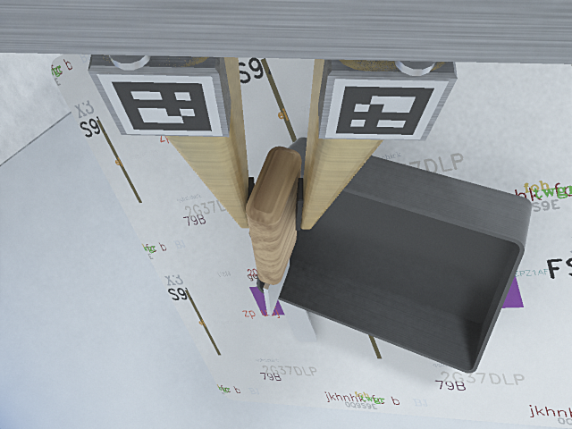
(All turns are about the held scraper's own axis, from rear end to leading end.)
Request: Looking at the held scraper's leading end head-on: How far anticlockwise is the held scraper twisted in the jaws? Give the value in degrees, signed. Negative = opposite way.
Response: 18.9
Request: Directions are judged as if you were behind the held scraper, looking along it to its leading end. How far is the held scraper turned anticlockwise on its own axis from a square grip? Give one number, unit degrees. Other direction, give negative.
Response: -18.9
